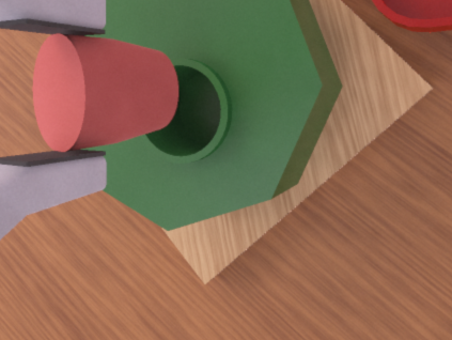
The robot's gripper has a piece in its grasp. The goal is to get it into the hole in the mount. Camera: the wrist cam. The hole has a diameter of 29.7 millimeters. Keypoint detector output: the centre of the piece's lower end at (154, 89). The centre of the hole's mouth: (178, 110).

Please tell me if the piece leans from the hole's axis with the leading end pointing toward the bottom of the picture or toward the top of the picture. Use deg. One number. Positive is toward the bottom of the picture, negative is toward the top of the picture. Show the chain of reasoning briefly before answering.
Leading end at (154, 89)
30 mm back along its center line: (59, 92)
If it were straight, that would be at (94, 89)
The difference has a component of 1.7 px toward the bottom of the picture
At about 3.97 px/mm, that's 1.7 / 3.97 = 0.4 mm
Its back end leans asin(0.4 / 30) = 1° that way, so its leading end points toward the top of the picture
Answer: -1

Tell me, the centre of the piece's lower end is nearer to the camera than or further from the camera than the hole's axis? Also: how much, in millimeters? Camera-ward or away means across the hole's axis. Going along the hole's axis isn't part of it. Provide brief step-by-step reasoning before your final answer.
Leading end at (154, 89), hole at (178, 110)
Gap along the axis ≈ 19.9 mm
Pushed straight in, it lands at (183, 90)
Its miss has a component of 5.9 px nearer to the camera
Scale that way ≈ 2.77 px/mm
Offset = 5.9 / 2.77 = 2.1 mm
Answer: Nearer, 2.1 mm

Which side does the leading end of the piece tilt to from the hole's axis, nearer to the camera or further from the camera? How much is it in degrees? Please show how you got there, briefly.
If it were straight, the piece would be seen about 29° from end-on
It's seen about 55° from end-on
Its back end leans 55 - 29 = 26° further from the camera, so its leading end points nearer to the camera
Answer: Nearer, 26°

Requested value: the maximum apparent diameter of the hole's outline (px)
91 px

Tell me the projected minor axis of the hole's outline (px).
81 px

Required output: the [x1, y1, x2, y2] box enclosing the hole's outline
[139, 65, 220, 156]

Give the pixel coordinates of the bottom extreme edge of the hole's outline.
(179, 156)

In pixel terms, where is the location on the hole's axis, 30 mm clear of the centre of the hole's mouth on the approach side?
(130, 114)

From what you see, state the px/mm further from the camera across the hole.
2.8

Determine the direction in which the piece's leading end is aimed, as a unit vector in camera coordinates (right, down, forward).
[0.79, -0.04, 0.61]

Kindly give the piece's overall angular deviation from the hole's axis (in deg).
26°
